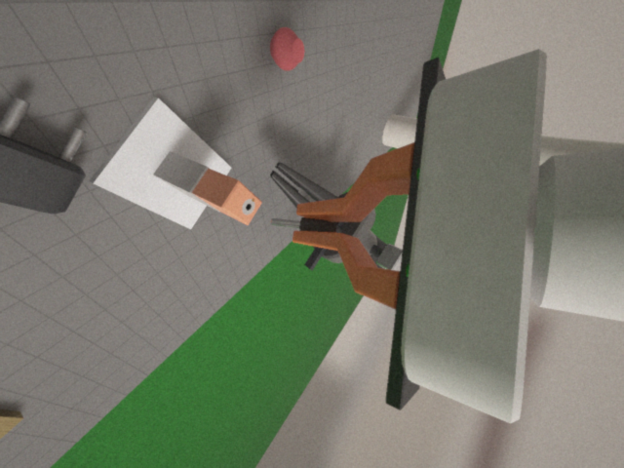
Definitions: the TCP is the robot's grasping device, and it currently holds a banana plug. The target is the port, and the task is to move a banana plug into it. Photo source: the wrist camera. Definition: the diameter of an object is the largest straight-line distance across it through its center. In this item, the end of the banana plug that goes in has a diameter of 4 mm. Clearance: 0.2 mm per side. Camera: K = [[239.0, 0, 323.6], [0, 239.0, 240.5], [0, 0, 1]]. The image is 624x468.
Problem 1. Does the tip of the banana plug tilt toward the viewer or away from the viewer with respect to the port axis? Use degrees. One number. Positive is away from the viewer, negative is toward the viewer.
-13

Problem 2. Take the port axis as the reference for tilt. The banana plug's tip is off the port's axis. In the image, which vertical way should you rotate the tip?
Up

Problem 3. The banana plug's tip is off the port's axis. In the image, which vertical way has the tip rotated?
Down

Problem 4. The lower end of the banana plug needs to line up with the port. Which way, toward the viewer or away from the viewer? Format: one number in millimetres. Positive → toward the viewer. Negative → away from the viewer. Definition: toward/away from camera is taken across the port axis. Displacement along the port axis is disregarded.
1

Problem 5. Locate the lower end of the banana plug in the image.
(271, 221)

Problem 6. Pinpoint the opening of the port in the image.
(248, 206)

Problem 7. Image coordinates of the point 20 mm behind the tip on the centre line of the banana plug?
(305, 225)

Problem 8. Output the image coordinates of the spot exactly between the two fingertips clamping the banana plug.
(306, 225)

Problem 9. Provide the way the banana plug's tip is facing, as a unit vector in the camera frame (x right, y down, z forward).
[-0.98, -0.12, 0.18]

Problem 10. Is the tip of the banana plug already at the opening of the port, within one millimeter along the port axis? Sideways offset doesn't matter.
No

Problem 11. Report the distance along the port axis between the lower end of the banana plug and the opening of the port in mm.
19 mm

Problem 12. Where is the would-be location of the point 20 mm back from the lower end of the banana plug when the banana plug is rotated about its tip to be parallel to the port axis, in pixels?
(299, 234)

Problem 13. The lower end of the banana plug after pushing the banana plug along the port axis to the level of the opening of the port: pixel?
(248, 210)

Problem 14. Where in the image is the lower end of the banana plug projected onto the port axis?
(272, 217)

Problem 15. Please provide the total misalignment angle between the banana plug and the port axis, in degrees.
22
